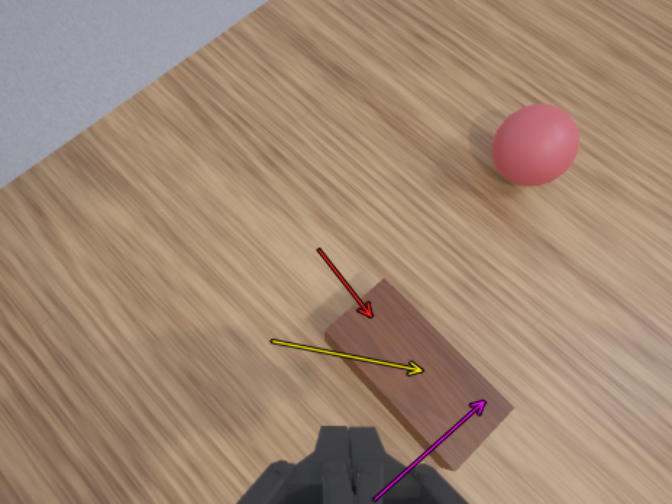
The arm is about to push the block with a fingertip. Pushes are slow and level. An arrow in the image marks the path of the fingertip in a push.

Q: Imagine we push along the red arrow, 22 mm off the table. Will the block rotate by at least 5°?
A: No.

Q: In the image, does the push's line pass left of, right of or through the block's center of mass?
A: Through it

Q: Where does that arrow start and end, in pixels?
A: From (319, 250) to (370, 315)
